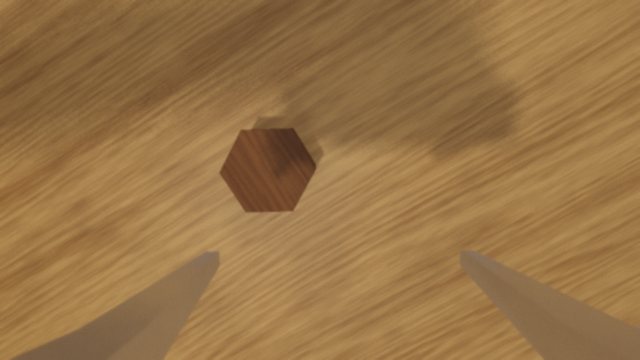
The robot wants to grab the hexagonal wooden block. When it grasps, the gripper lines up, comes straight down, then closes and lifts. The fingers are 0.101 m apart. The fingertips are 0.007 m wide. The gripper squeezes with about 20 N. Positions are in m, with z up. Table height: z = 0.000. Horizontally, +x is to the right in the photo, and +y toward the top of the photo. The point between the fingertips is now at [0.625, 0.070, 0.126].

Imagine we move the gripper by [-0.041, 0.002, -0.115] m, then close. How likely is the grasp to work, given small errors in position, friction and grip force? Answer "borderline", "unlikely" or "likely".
borderline

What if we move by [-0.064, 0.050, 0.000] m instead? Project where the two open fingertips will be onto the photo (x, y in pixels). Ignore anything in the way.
[48, 137] and [307, 137]
